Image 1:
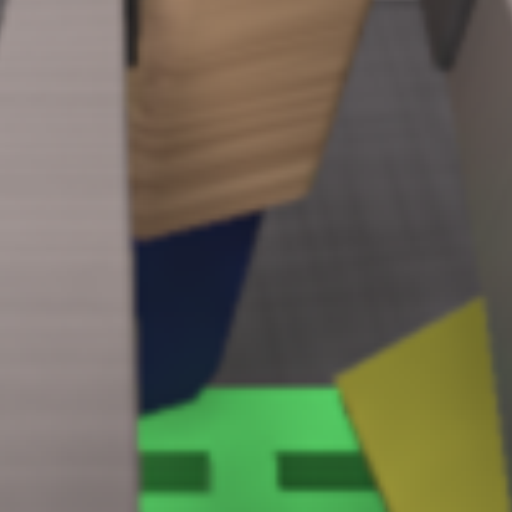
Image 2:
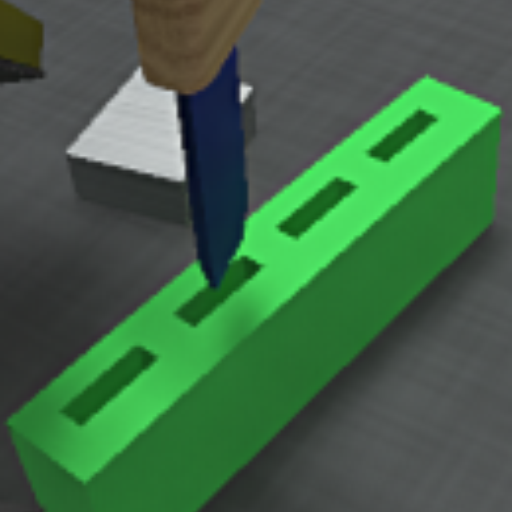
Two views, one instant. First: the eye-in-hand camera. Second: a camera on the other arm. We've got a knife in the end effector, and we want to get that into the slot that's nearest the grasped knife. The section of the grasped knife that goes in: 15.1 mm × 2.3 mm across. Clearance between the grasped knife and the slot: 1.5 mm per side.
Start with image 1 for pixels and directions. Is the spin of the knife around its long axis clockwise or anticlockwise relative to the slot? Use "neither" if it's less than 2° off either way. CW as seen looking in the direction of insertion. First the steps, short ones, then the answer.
Across its tip, its midline runs from (109, 423) to (194, 398)
Matched to the slot, that would run from (107, 409) to (197, 412)
So it's rolled about 19° anticlockwise
=> Anticlockwise
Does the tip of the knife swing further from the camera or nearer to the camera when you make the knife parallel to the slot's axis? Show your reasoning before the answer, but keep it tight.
If it were straight, the knife would be seen about 21° from end-on
It's seen about 28° from end-on
Its tail end leans 28 - 21 = 7° further from the camera, so its tip points nearer to the camera
=> Further
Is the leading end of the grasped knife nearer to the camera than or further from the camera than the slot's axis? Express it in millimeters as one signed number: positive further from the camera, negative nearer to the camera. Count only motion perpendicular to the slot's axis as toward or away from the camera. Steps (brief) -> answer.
Image 1: tip at (152, 410), slot at (142, 471)
Image 2: tip at (227, 262), slot at (219, 289)
Let g be the gap along the axis, d the offset away from image 1's camera, and s the offset to the right in image 1
s ≈ 0.4 mm
In image 1 it looks 7.3 mm out along the axis: 0.33 g + 0.94 d = 7.3
In image 2 it looks 4.2 mm out along the axis: 0.71 g - 0.59 d - 0.39 s = 4.2
Solving: g = 9.7 mm, d = 4.3 mm
=> 4.3
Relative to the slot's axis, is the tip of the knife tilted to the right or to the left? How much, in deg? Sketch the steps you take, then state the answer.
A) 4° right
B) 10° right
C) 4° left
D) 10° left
Tip at (152, 410)
50 mm back along its center line: (208, 172)
If it were straight, that would be at (173, 216)
The difference has a component of 30.4 px to the right
At about 9.96 px/mm, that's 30.4 / 9.96 = 3.1 mm
Its tail end leans asin(3.1 / 50) = 4° that way, so its tip points to the left
=> C
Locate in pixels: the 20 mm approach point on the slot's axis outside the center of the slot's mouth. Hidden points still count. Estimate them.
(148, 412)
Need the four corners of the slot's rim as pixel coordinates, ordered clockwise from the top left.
(72, 451), (210, 451), (213, 492), (72, 492)
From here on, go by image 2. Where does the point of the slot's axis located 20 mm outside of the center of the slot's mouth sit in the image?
(206, 202)
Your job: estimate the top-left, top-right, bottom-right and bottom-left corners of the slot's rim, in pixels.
(172, 313), (243, 254), (265, 266), (194, 327)
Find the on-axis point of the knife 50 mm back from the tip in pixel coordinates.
(203, 27)
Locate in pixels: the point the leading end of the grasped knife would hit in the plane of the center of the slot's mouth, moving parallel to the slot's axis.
(233, 303)
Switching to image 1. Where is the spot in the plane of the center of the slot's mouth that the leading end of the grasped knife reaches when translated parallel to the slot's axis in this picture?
(149, 439)
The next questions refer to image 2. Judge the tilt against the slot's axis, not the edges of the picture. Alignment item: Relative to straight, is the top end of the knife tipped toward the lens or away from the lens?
The top end is tipped 7° toward the lens.
